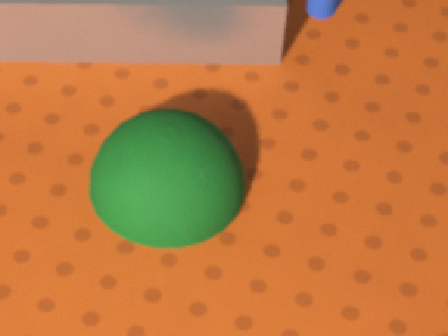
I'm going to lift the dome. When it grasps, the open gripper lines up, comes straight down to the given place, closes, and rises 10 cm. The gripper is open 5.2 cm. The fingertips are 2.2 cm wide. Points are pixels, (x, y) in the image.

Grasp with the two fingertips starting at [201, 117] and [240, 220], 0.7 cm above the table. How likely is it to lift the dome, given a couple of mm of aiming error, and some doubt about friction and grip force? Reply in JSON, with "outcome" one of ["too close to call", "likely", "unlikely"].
{"outcome": "too close to call"}
